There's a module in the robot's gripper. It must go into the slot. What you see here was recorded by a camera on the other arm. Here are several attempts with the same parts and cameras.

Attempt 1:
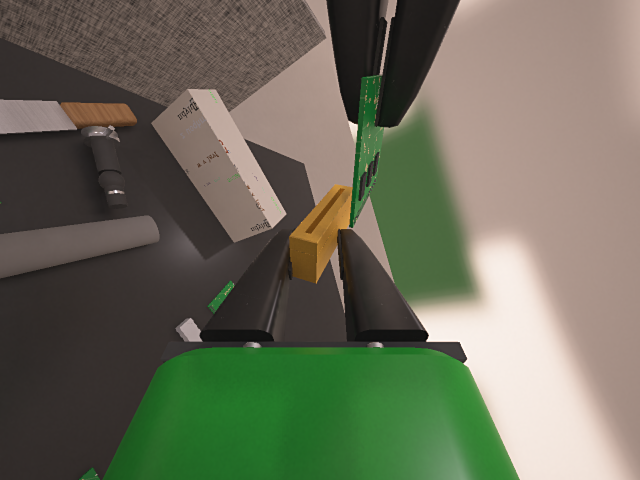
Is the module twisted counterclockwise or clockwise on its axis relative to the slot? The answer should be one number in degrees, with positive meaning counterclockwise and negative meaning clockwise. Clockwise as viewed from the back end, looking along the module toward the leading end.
0
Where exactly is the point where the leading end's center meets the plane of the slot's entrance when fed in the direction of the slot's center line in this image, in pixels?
x=362, y=213
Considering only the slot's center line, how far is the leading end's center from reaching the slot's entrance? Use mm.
7.1 mm

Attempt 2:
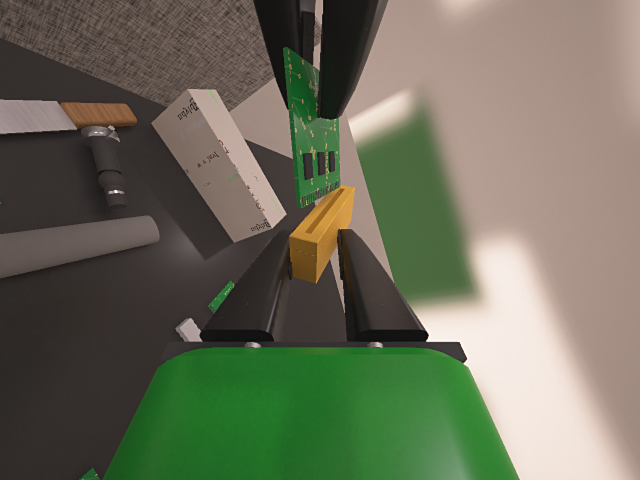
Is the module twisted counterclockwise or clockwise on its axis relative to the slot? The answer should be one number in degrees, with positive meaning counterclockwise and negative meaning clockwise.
0
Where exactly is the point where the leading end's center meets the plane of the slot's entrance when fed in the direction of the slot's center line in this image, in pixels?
x=322, y=213
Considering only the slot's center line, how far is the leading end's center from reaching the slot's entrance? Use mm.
9.6 mm

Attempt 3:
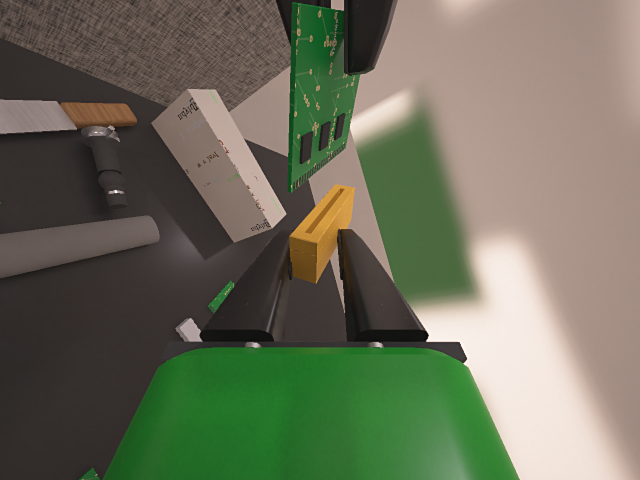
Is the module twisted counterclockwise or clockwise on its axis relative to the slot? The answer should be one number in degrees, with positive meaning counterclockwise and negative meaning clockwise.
-6
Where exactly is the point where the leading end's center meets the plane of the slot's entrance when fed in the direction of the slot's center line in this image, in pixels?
x=319, y=212
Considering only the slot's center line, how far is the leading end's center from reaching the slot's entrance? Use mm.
23.0 mm

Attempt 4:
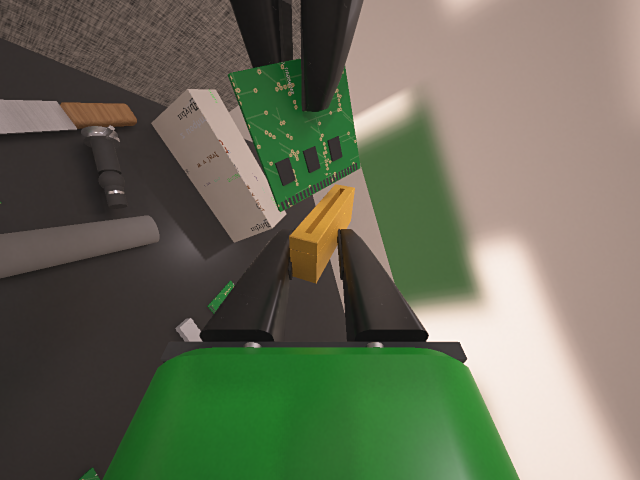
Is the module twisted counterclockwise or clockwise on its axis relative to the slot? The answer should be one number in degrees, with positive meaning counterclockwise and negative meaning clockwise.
-28
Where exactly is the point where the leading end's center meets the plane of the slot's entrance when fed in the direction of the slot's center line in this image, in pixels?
x=322, y=210
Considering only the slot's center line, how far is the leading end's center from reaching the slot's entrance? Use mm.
12.3 mm

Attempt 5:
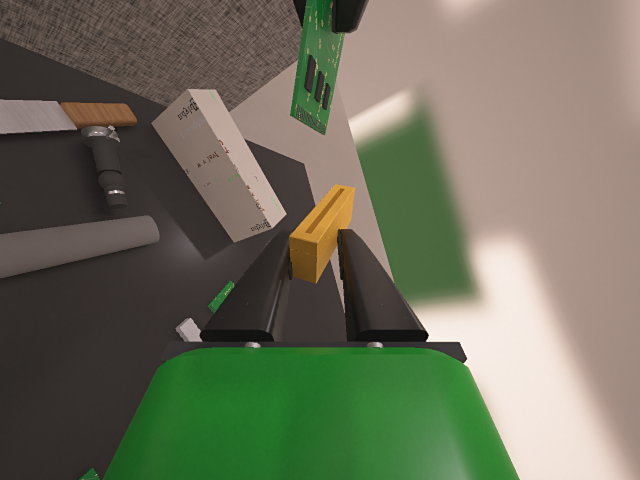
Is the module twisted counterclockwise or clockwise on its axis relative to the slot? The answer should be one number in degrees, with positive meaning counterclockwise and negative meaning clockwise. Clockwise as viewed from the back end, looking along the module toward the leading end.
6
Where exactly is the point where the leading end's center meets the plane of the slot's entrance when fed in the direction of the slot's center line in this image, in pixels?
x=311, y=204
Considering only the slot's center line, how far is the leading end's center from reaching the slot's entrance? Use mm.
37.0 mm
